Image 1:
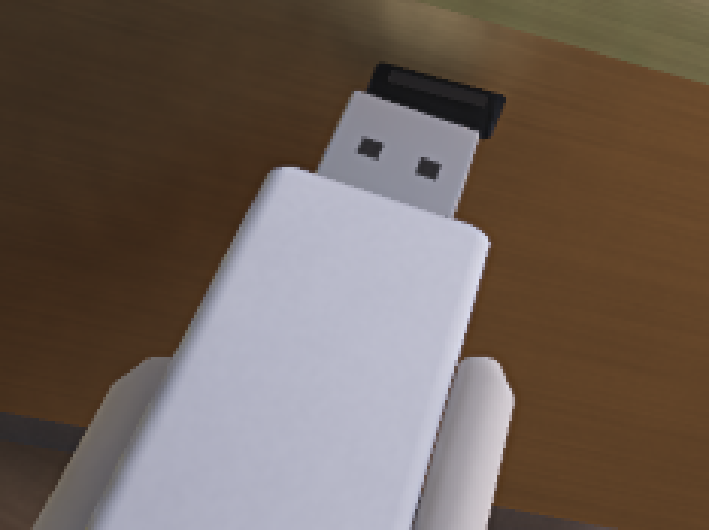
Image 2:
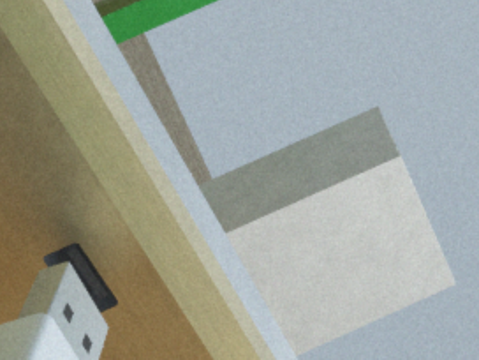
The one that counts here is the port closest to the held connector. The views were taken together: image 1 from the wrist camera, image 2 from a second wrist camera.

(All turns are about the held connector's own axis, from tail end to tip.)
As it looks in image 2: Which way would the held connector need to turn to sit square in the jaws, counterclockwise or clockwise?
Counterclockwise
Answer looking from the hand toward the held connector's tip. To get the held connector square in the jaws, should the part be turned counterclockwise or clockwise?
Counterclockwise
